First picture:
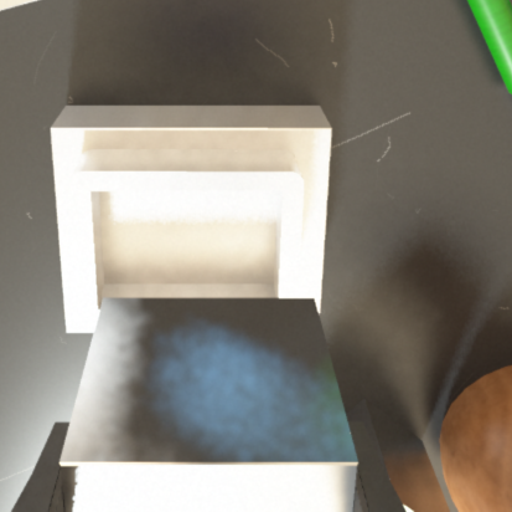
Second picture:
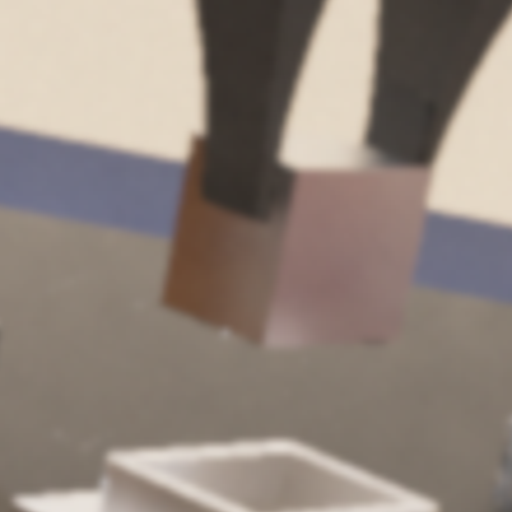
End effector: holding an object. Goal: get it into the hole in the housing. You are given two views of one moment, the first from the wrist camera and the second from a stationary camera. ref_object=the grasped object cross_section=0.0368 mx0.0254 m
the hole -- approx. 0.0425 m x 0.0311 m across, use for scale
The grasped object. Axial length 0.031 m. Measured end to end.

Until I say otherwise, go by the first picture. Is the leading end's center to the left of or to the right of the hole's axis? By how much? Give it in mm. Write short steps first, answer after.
Leading end at x=208, y=356, hole at x=187, y=252
Gap along the axis ≈ 28.9 mm
Pushed straight in, it lands at x=208, y=260
Its miss has a component of 22.0 px to the right
Scale that way ≈ 4.38 px/mm
Offset = 22.0 / 4.38 = 5.0 mm
So: 5.0 mm right

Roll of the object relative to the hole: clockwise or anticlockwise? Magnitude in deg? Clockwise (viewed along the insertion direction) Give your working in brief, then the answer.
Across its leading end, its midline runs from x=106, y=356 to x=311, y=356
Matched to the hole, that would run from x=106, y=356 to x=311, y=356
So it's rolled about 0°
So: 0 deg

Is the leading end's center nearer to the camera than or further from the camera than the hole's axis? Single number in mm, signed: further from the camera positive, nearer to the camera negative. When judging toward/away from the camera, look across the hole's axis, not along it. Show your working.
The first picture: leading end at x=208, y=356, hole at x=187, y=252
The second picture: leading end at x=280, y=324, hole at x=275, y=482
Let g be the gap along the axis, d the offset away from the first picture's camera, and s the offset to the right in the first picture
s ≈ 5.0 mm
In the first picture it looks 17.6 mm out along the axis: 0.56 g + 0.83 d - 0.03 s = 17.6
In the second picture it looks 27.4 mm out along the axis: 0.97 g + 0.16 d - 0.19 s = 27.4
Solving: g = 28.9 mm, d = 1.9 mm
So: 1.9
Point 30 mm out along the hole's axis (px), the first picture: x=181, y=352
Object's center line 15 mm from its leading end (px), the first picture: x=208, y=430
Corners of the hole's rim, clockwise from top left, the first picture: x=90, y=190, x=282, y=190, x=278, y=310, x=97, y=310
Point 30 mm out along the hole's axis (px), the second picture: x=307, y=321
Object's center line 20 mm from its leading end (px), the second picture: x=302, y=212
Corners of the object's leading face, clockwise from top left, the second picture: x=159, y=305, x=296, y=302, x=398, y=343, x=263, y=348
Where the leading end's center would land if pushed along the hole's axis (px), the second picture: x=249, y=480
